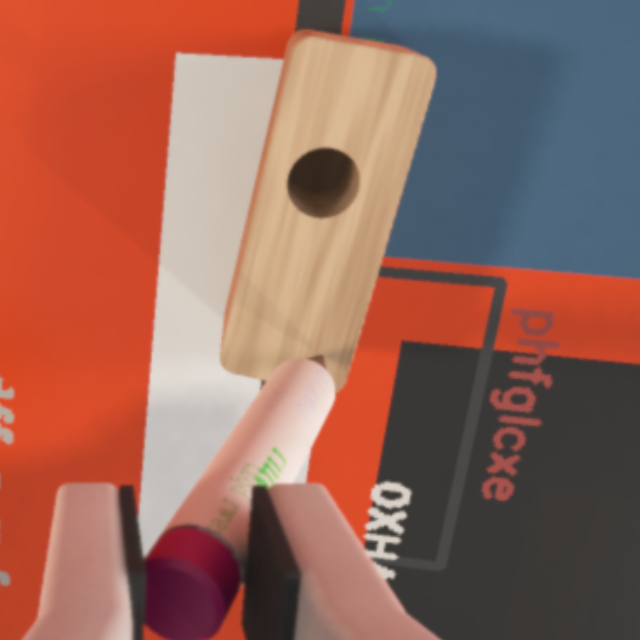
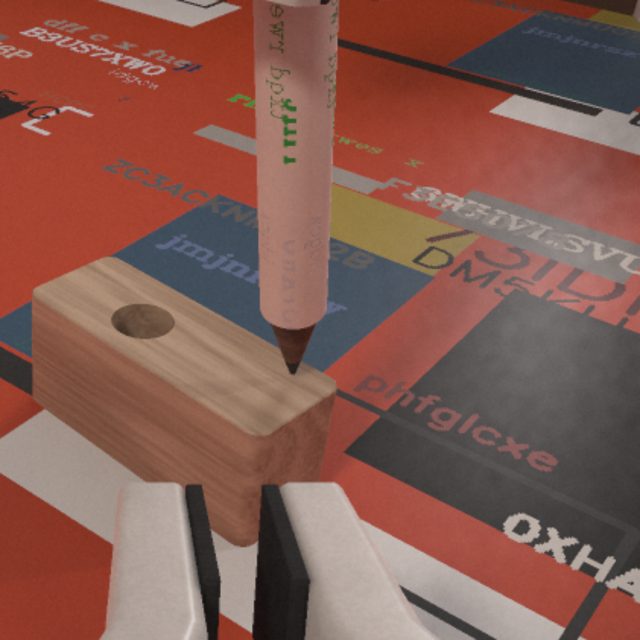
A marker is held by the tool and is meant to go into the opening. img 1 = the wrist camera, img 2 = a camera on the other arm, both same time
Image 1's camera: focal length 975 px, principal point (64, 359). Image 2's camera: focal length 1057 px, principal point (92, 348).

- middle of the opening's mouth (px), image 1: (323, 183)
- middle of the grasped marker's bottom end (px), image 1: (320, 357)
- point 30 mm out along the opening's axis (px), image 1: (333, 215)
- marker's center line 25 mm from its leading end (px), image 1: (295, 399)
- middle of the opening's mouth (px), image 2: (142, 320)
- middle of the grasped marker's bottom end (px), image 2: (292, 372)
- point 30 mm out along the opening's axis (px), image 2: (150, 202)
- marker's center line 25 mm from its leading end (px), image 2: (293, 285)
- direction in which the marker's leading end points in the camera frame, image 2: [0.13, 0.69, 0.71]
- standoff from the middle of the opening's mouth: 1.5 mm
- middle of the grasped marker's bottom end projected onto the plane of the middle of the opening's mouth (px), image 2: (291, 378)
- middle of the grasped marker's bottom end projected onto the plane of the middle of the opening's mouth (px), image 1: (320, 355)
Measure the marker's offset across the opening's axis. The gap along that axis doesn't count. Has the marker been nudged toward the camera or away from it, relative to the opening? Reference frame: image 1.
Away from it
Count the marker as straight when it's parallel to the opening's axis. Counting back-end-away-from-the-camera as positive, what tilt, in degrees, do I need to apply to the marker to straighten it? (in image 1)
4 degrees
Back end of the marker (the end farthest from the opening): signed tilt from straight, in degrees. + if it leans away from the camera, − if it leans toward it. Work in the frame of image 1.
-4°
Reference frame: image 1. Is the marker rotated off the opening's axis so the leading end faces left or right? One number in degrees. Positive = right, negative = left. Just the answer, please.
13
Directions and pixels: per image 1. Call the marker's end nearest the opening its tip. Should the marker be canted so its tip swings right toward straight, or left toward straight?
Left
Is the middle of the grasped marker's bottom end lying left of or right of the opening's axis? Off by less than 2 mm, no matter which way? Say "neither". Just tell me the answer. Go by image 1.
left
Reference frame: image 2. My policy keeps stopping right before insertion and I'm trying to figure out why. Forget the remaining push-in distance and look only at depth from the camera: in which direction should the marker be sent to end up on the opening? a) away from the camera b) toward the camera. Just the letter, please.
a
